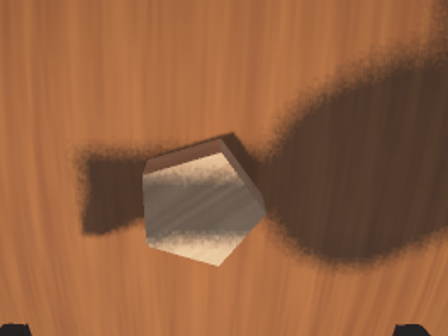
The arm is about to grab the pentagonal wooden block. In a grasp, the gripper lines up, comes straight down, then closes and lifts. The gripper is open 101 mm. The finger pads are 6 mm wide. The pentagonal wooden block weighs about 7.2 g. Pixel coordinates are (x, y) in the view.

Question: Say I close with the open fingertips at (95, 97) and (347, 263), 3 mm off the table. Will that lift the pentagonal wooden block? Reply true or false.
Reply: true
